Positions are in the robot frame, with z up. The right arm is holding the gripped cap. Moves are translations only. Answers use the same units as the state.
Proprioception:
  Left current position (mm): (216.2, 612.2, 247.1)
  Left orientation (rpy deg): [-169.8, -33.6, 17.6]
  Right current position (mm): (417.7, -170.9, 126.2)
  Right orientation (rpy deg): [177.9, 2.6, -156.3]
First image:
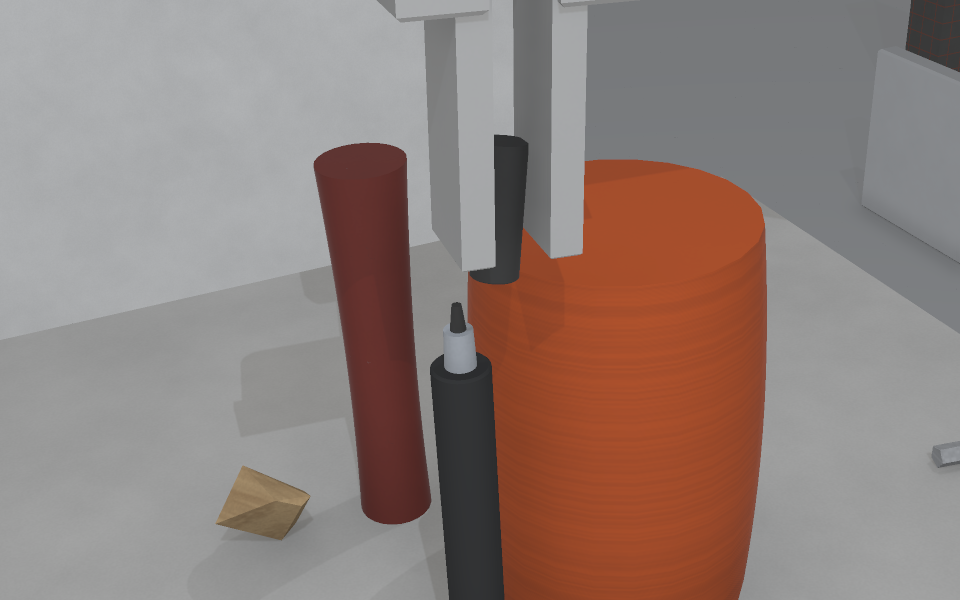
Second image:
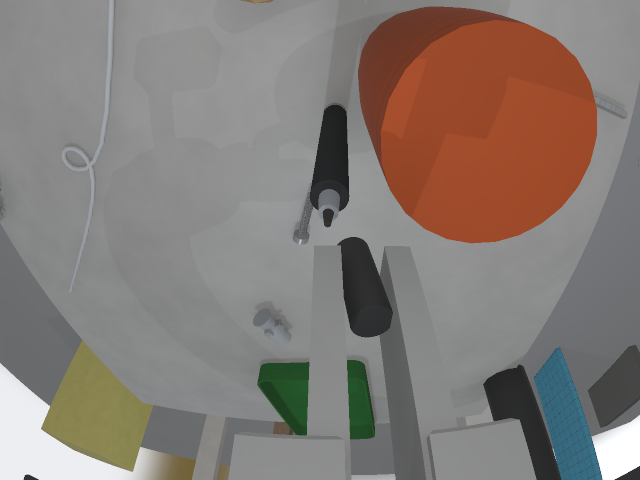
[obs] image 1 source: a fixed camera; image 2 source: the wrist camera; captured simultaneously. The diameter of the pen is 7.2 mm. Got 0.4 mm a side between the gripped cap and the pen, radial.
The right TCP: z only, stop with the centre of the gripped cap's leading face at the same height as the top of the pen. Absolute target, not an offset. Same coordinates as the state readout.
(417.7, -170.9, 119.0)
